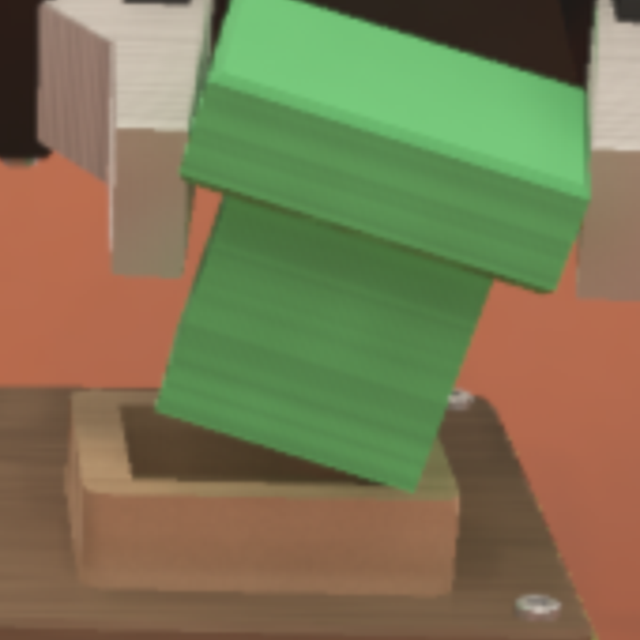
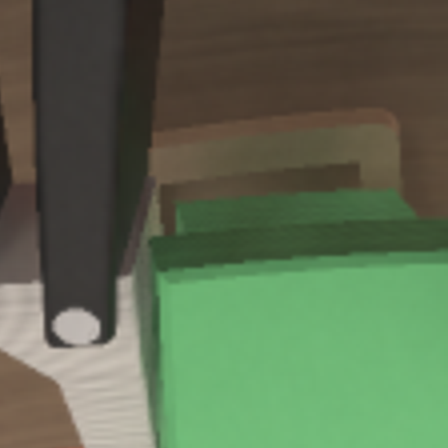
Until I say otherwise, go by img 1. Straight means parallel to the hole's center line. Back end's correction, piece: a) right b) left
b
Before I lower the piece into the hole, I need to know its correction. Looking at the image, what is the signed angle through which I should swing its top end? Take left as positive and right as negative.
15°
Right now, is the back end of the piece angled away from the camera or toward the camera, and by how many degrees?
Toward the camera, 3 degrees
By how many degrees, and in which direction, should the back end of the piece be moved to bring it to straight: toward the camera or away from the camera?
3°, away from the camera
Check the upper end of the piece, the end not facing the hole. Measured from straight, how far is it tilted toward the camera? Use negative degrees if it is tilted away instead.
3°
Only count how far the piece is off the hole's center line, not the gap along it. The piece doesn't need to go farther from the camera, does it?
Yes, it does.
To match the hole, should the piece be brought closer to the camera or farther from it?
Farther
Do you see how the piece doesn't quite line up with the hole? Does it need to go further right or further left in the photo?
It needs to go further left.
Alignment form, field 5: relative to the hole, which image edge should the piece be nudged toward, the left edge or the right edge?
Left edge
